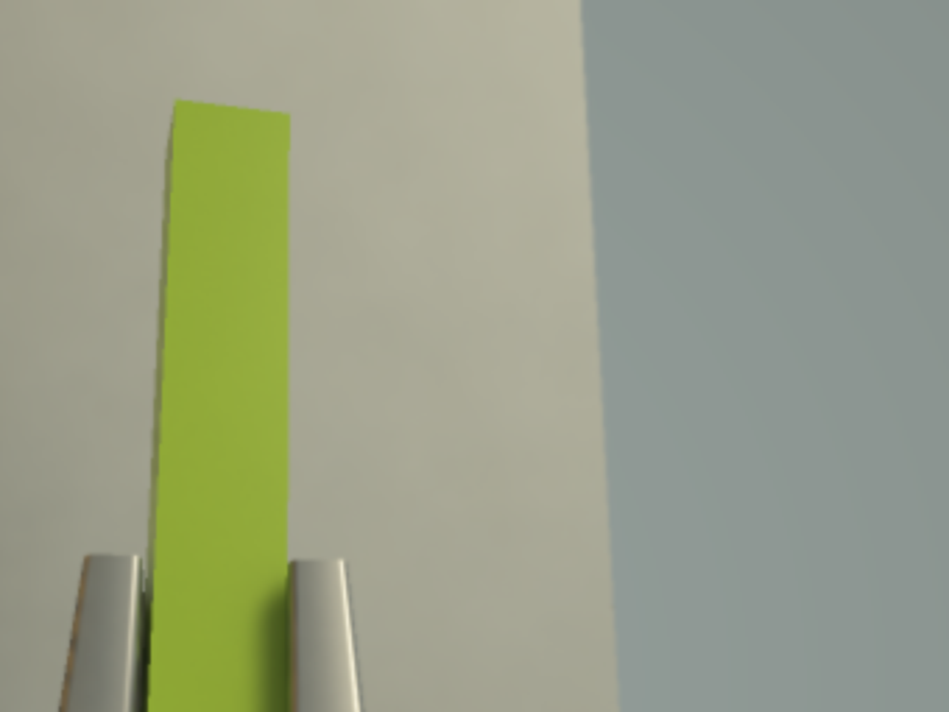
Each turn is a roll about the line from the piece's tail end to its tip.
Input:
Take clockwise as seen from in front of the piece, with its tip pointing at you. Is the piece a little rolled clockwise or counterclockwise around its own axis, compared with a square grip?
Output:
Counterclockwise
